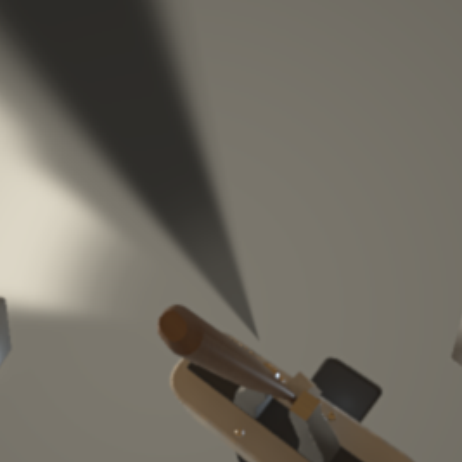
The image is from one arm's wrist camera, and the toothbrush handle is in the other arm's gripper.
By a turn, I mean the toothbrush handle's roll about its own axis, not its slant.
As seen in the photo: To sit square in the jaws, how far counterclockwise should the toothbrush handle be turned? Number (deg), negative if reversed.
13

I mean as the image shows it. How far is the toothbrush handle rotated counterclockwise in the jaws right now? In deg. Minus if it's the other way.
-13

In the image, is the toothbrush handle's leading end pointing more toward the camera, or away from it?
Toward

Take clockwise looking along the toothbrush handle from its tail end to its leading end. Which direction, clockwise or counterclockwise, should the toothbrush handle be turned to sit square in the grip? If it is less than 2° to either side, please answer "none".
Clockwise

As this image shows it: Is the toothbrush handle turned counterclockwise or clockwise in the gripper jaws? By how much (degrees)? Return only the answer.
Clockwise, 13°
